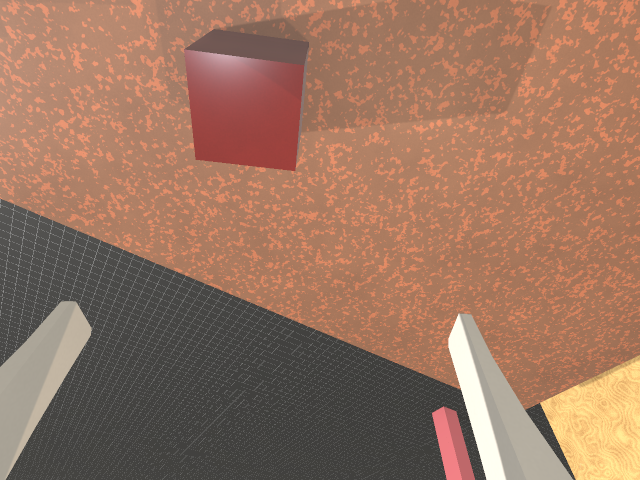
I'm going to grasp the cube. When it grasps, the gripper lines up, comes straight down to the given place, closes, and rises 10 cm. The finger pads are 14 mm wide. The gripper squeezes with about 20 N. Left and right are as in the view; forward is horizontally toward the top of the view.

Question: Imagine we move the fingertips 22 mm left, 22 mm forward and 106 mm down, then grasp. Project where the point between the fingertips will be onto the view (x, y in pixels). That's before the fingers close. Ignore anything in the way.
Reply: (246, 107)

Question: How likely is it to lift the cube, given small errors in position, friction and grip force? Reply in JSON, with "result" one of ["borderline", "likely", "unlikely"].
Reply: {"result": "likely"}
